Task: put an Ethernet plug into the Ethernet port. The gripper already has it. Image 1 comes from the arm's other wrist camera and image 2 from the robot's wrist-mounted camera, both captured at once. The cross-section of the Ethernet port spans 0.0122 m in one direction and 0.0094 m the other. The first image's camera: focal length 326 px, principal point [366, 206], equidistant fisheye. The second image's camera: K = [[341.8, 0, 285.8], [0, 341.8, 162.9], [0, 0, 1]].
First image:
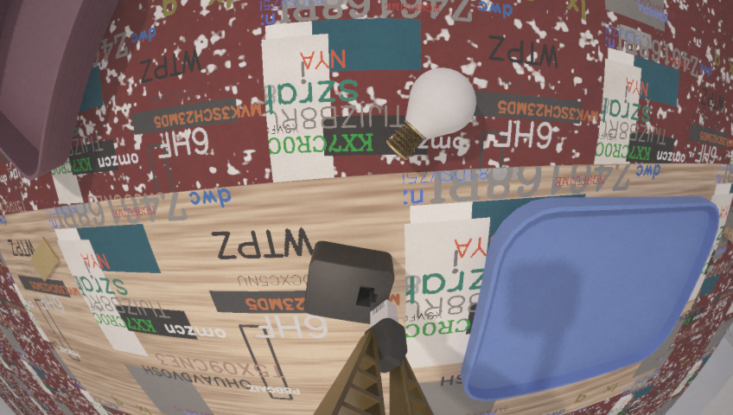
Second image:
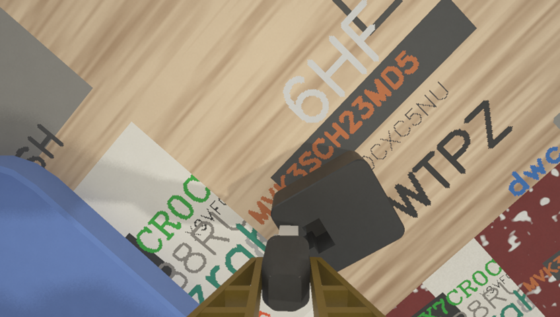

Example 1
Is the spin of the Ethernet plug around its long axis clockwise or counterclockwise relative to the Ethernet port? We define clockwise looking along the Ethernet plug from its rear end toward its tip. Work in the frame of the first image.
clockwise
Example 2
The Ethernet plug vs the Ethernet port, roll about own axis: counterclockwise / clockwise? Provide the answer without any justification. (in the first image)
clockwise
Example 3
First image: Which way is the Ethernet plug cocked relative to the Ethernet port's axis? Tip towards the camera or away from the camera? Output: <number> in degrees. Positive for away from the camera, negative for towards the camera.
-2.2
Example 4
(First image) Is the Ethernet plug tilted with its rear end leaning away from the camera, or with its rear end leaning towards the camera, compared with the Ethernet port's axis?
away
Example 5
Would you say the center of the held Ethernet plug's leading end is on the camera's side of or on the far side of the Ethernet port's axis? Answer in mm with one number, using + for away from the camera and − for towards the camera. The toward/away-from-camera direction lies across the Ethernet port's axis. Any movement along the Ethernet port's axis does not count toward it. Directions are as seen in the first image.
6.8
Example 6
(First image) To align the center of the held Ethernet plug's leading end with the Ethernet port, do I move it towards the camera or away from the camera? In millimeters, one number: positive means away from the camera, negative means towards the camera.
-6.8
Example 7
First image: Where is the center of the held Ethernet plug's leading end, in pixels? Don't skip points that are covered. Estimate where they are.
[383, 308]
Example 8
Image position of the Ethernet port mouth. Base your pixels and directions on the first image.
[365, 296]
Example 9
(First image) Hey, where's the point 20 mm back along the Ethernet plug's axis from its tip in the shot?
[385, 339]
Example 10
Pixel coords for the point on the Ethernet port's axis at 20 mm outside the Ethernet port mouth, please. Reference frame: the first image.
[365, 325]
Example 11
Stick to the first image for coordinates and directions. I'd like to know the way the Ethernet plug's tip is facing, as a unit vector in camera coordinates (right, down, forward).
[0.00, -0.43, 0.90]
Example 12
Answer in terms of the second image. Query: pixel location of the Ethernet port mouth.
[318, 236]
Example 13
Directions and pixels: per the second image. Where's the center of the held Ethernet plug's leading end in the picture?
[289, 240]
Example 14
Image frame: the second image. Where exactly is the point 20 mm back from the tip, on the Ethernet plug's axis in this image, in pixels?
[286, 266]
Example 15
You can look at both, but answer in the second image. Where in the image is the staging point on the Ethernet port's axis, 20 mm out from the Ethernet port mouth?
[323, 263]
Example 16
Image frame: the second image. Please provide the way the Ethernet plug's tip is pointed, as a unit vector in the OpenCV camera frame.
[0.04, -0.18, 0.98]
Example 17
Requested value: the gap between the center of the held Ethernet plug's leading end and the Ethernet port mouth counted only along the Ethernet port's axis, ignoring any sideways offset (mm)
1.4
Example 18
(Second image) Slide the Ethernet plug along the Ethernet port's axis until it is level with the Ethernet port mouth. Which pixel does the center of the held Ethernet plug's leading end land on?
[289, 238]
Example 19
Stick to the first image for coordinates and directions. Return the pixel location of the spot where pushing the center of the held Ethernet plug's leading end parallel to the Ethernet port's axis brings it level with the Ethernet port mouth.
[383, 306]
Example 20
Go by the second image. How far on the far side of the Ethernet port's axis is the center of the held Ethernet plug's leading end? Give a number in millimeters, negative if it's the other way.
0.2
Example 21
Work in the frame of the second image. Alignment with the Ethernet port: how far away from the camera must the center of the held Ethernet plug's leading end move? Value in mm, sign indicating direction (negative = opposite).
-0.2
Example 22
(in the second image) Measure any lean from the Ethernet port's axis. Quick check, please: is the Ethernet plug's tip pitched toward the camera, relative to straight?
No
